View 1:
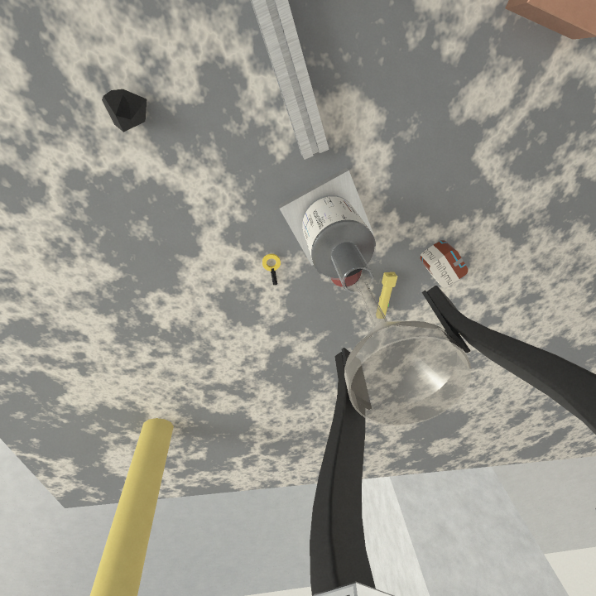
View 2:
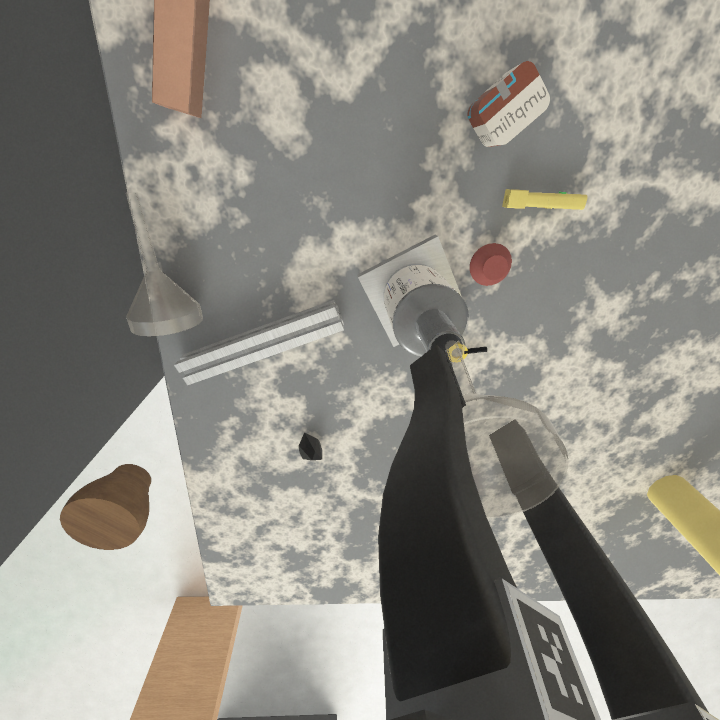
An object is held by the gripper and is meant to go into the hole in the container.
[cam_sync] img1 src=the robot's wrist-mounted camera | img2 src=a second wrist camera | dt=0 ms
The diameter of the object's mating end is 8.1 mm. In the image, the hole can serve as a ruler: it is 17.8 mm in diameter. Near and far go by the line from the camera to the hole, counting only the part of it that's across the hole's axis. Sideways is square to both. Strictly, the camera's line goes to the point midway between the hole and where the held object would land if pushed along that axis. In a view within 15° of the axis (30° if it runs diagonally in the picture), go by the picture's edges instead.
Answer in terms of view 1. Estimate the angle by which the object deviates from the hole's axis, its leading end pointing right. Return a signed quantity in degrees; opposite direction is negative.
+1
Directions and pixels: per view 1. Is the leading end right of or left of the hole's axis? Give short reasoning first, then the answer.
Leading end at (361, 284), hole at (358, 280)
Gap along the axis ≈ 1.4 mm
Pushed straight in, it lands at (361, 283)
Its miss has a component of 1.8 px right
Scale that way ≈ 1.57 px/mm
Offset = 1.8 / 1.57 = 1.1 mm
Answer: Right
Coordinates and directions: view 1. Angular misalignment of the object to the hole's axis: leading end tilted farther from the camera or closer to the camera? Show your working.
If it were straight, the object would be seen about 38° from end-on
It's seen about 30° from end-on
Its rear end leans 38 - 30 = 8° closer to the camera, so its leading end points farther from the camera
Answer: Farther
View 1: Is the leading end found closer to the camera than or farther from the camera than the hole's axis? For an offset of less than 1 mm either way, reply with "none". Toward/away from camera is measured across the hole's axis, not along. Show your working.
View 1: leading end at (361, 284), hole at (358, 280)
View 2: leading end at (451, 345), hole at (446, 348)
Let g be the gap along the axis, d the offset away from view 1's camera, and s the offset to the right in view 1
s ≈ 1.1 mm
In view 1 it looks 3.2 mm out along the axis: 0.6 g + 0.8 d = 3.2
In view 2 it looks 3.0 mm across the axis (right is positive): 1.0 d + 0.09 s = 3.0
Solving: g = 1.5 mm, d = 2.9 mm
Answer: Farther
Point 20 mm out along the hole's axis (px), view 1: (367, 298)
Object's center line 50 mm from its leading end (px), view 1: (382, 329)
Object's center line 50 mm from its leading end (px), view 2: (469, 402)
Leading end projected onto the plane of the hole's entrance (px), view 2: (450, 344)
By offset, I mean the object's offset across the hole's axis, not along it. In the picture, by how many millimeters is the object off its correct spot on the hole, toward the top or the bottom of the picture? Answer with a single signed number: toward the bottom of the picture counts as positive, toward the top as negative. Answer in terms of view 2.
-2.3 mm
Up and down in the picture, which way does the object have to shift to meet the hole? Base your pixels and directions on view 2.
Down
